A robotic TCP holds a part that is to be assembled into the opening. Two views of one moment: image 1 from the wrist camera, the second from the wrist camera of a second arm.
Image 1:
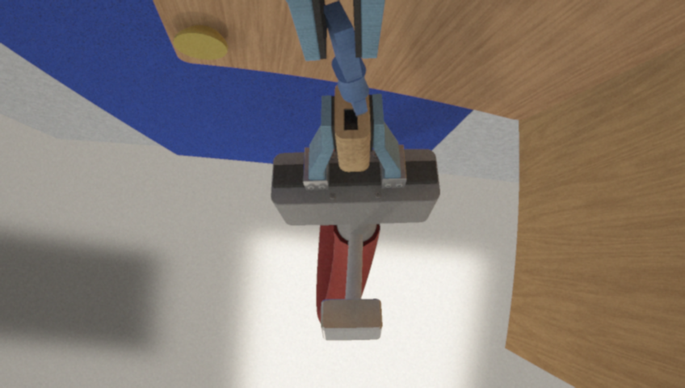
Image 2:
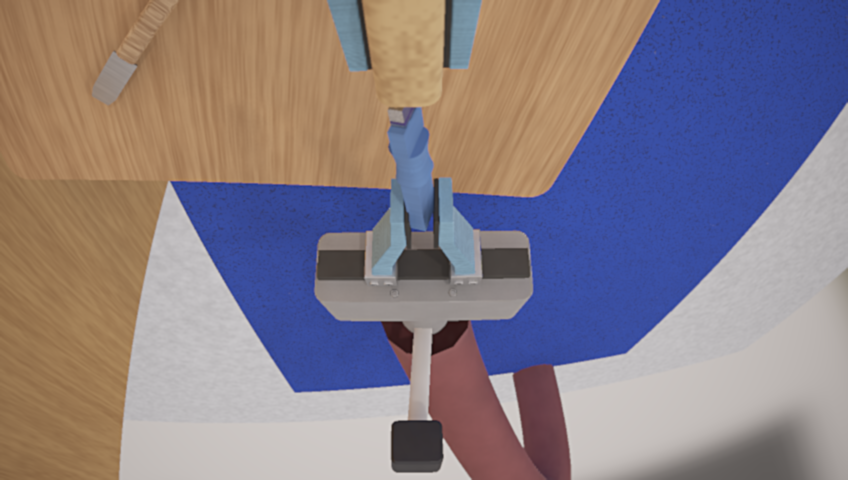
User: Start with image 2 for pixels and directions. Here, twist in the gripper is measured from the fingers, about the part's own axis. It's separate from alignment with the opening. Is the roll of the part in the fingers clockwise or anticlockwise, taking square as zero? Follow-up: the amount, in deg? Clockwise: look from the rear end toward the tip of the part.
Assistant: 19.0° anticlockwise
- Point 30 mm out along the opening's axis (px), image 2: x=414, y=131
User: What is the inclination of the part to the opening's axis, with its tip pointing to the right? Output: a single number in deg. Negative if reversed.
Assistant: -4.7
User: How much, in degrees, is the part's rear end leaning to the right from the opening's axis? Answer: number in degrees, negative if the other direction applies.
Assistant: 4.7
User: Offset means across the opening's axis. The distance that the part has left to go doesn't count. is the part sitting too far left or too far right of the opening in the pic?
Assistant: too far left
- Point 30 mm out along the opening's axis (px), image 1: x=348, y=84
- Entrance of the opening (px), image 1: x=350, y=119
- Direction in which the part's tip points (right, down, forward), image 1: [0.15, 0.24, 0.96]
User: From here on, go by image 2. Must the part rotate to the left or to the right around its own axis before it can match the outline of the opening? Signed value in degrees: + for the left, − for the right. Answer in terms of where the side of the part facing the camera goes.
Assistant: -18.6
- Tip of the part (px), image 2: x=400, y=98
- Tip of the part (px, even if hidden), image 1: x=357, y=106
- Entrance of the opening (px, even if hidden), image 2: x=411, y=75
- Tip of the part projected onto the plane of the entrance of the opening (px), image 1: x=357, y=118
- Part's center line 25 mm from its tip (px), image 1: x=352, y=82
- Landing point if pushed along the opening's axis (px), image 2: x=398, y=75
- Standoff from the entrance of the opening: 11 mm
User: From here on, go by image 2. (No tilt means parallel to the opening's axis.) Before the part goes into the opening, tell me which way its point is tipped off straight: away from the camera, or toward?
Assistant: Away
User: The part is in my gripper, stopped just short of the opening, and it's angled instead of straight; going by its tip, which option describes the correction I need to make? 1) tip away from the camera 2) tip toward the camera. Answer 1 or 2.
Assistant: 2
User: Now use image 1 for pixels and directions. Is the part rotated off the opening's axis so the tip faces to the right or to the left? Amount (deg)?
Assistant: 5.2° right
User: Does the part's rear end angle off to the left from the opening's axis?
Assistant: Yes
